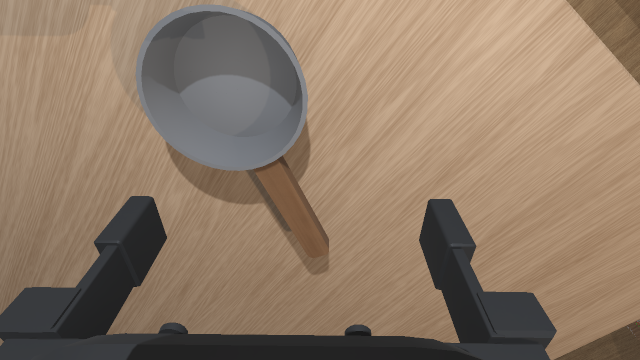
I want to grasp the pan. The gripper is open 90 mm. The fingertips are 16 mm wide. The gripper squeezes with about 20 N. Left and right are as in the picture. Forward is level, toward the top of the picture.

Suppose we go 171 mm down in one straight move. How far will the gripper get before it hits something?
About 166 mm
